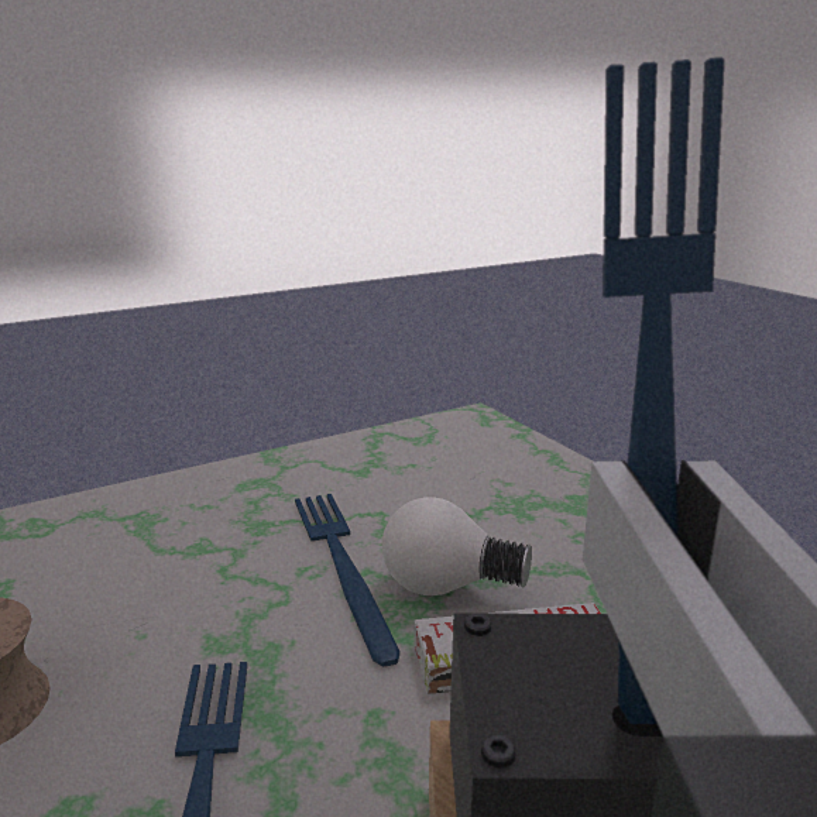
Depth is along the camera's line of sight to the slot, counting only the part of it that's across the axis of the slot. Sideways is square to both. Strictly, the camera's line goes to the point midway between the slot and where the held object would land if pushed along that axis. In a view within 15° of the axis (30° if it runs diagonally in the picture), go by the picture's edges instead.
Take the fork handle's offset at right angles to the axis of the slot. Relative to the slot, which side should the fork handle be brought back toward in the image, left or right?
Right
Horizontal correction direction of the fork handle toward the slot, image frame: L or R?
R
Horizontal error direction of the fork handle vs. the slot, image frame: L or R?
L
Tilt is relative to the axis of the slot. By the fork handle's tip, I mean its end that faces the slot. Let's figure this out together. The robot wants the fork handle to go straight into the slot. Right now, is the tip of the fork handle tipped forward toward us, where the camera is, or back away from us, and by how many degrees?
Forward toward us, 4 degrees.
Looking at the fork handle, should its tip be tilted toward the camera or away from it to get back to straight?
away
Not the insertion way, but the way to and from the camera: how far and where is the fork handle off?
1.1 mm too close to the camera
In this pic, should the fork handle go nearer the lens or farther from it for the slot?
Farther
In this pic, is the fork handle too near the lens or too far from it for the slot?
Too near
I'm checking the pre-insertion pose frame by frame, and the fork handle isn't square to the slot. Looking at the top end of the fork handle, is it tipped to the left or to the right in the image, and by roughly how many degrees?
To the left, about 5°
